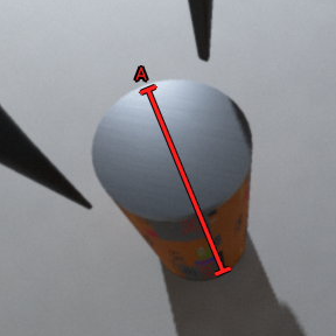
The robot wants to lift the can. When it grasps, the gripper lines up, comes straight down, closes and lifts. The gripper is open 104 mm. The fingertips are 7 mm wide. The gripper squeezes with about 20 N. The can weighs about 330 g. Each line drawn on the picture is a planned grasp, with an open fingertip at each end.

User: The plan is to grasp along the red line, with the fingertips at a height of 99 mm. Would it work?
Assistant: Yes
